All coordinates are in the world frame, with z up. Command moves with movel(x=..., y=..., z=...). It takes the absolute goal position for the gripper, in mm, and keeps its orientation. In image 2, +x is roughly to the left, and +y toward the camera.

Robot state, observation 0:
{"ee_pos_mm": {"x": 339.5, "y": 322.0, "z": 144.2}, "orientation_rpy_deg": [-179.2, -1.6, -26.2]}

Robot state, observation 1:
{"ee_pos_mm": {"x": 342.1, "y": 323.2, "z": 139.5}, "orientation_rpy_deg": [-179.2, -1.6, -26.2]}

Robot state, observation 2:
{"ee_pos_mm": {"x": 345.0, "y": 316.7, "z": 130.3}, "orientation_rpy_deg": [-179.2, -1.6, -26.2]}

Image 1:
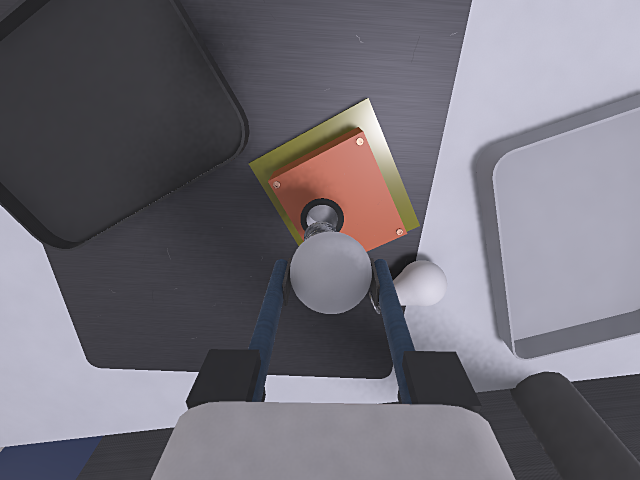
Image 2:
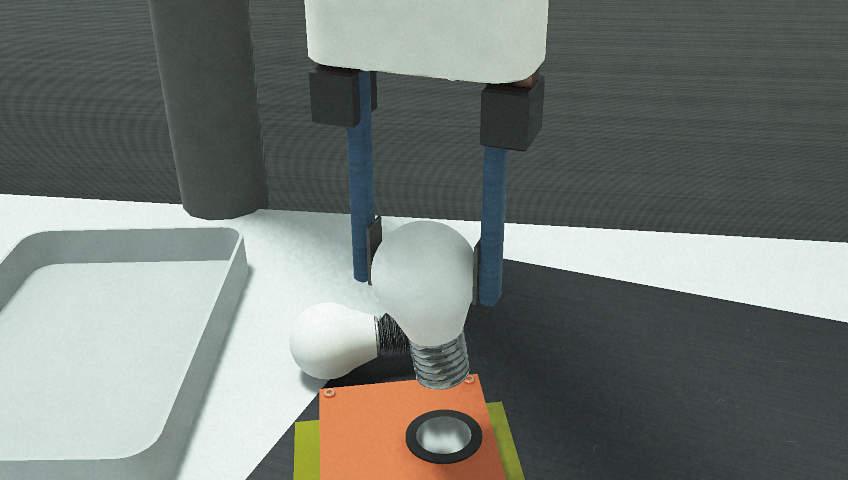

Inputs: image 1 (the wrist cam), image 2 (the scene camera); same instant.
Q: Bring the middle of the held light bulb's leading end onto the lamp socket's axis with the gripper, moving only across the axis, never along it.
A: movel(x=345.2, y=314.1, z=130.3)
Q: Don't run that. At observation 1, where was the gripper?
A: {"x": 342.1, "y": 323.2, "z": 139.5}
